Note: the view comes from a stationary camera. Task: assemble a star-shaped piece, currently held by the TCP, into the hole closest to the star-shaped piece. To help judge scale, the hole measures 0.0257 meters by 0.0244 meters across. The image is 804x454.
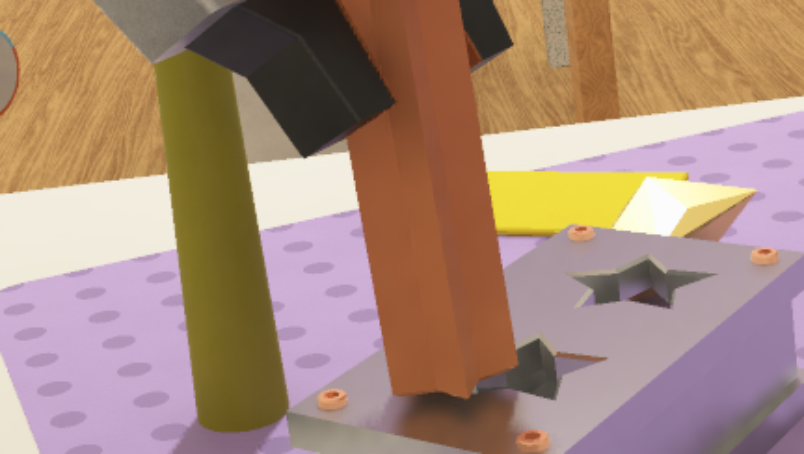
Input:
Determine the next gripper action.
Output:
Swing the star-shaped piece's tail end 3° right, pivoting on its tip. Twist it 6° counterclockwise, as seen from its tail end. Move the star-shaped piece 11 mm right and 5 mm to the far side. Then push it straight in.
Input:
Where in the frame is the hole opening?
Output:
(519, 367)
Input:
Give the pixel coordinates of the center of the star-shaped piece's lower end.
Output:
(451, 377)
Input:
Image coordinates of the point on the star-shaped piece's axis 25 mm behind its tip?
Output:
(426, 233)
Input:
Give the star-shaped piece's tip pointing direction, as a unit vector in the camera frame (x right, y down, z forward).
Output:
[0.18, 0.96, 0.23]
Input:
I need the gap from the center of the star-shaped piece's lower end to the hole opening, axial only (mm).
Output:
2
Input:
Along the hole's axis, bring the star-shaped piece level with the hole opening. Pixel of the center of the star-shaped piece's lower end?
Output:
(452, 386)
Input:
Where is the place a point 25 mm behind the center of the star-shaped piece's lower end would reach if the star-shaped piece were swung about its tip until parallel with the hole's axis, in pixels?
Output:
(433, 231)
